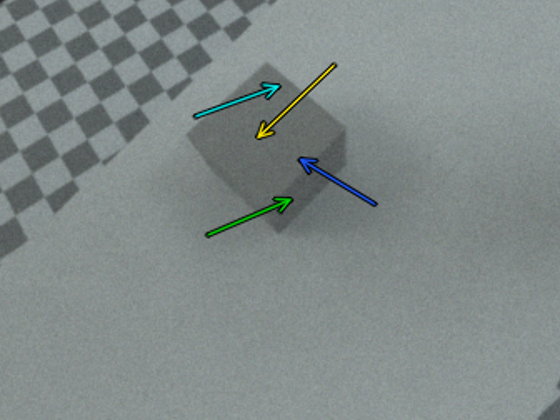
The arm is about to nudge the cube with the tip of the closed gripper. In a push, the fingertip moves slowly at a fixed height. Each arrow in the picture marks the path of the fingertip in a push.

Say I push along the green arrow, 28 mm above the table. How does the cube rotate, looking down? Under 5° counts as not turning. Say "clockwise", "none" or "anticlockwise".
anticlockwise
